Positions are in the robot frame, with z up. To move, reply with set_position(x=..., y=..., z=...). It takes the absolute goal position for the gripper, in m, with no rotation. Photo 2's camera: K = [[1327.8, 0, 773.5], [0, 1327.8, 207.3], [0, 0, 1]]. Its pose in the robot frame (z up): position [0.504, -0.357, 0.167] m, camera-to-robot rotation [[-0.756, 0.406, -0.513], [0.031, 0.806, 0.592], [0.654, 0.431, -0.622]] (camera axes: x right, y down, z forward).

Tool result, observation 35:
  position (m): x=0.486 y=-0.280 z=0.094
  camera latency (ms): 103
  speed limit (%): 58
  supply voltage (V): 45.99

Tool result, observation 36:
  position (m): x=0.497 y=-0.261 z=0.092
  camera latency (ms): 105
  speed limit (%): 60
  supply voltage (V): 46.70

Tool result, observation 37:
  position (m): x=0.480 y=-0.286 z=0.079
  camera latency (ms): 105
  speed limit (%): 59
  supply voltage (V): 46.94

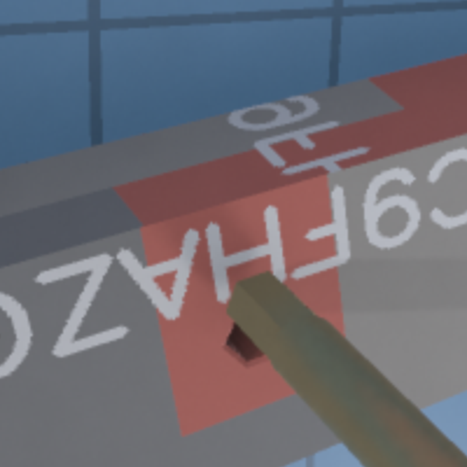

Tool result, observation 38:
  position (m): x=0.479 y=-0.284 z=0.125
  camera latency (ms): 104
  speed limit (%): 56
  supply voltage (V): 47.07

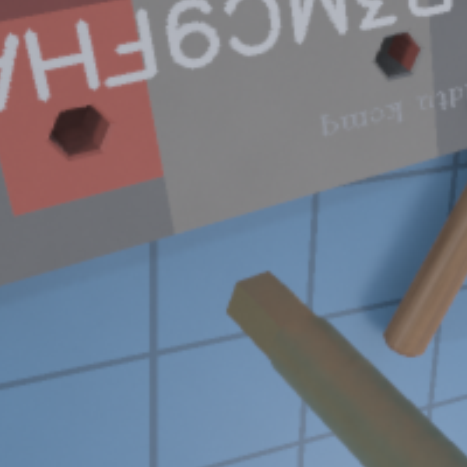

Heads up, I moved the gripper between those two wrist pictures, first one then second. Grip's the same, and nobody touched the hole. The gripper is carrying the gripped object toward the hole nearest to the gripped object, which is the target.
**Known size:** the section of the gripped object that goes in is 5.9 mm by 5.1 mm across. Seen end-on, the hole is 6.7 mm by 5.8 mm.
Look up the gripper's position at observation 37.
x=0.480 y=-0.286 z=0.079
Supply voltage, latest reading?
47.07 V
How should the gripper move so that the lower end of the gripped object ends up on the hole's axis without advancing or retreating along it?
set_position(x=0.480, y=-0.280, z=0.125)
